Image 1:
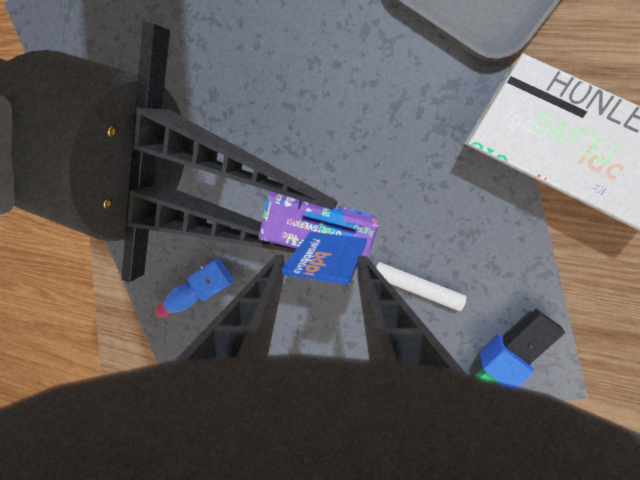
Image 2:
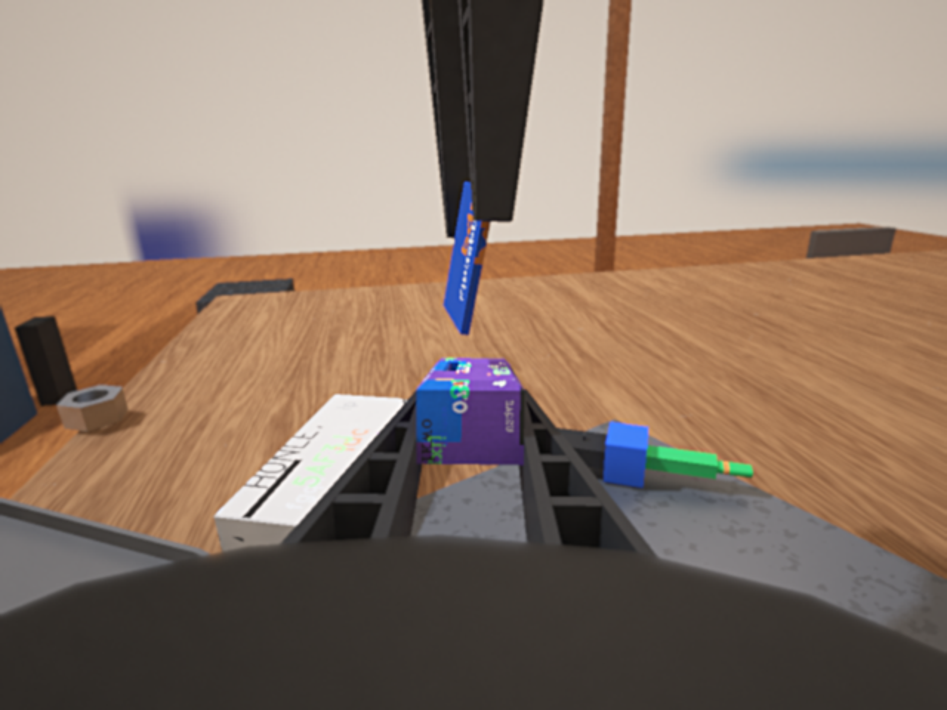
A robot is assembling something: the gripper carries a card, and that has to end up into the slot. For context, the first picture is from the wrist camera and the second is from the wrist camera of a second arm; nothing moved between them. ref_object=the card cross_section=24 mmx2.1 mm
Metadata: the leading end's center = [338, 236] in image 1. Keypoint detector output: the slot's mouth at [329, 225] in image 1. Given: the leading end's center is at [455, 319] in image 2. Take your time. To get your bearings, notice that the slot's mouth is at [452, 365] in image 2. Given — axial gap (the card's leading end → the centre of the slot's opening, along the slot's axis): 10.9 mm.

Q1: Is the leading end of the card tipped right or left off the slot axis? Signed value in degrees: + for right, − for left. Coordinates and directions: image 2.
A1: -9

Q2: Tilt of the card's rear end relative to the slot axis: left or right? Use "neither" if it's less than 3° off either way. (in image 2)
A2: Right

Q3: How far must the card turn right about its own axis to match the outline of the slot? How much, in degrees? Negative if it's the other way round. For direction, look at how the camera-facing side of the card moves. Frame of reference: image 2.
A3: -14

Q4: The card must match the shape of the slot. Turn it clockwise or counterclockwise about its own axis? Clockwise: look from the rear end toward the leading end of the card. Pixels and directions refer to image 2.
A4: Clockwise

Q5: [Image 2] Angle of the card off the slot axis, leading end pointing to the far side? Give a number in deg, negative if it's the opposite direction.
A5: 14

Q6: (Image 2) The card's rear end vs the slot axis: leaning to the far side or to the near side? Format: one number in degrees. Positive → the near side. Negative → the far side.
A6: 14

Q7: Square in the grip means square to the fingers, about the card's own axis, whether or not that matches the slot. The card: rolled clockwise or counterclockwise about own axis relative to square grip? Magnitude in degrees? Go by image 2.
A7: Counterclockwise, 1°

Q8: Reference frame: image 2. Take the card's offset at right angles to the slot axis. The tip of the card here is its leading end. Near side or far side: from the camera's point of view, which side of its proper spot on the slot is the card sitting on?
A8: Far side
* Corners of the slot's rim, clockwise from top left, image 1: [302, 216], [356, 229], [355, 234], [301, 221]
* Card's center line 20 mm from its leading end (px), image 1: [324, 260]
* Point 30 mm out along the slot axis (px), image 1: [329, 251]
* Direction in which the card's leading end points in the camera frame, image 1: [0.29, -0.44, 0.85]
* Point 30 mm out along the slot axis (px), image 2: [453, 238]
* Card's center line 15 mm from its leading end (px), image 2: [466, 259]
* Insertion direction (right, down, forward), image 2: [-0.01, 1.00, 0.08]
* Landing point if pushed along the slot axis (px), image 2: [454, 363]
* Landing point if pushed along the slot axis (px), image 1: [337, 228]
